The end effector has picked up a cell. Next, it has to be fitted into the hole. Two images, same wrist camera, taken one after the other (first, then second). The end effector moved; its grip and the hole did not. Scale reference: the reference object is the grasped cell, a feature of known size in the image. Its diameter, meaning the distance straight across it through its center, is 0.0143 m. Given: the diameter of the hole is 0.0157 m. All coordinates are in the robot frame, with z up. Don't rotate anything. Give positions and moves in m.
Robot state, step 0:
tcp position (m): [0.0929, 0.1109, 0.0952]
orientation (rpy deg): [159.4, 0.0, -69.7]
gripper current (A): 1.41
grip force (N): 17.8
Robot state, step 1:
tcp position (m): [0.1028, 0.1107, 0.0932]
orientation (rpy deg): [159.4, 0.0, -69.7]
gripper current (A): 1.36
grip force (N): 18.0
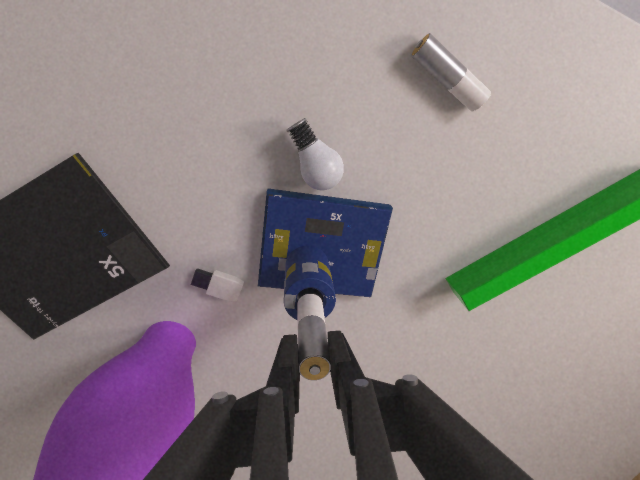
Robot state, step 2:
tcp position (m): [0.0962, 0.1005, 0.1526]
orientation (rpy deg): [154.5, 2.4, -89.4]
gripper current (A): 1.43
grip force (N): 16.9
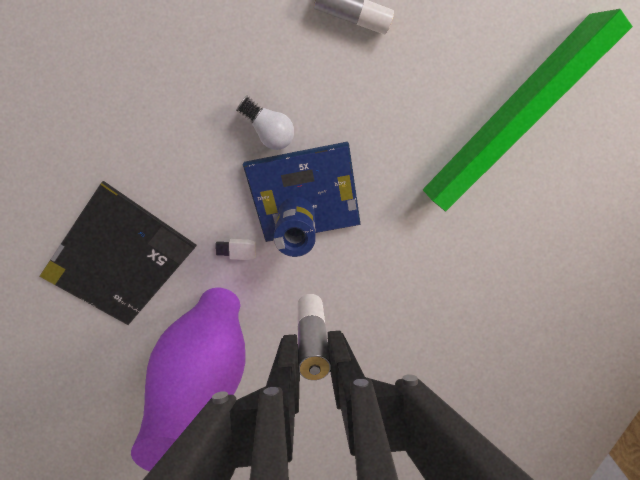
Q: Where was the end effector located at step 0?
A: [0.0929, 0.1109, 0.0952]
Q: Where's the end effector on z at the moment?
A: 0.1526 m
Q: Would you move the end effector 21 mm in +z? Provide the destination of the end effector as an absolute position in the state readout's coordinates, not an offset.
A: [0.0962, 0.1005, 0.1736]
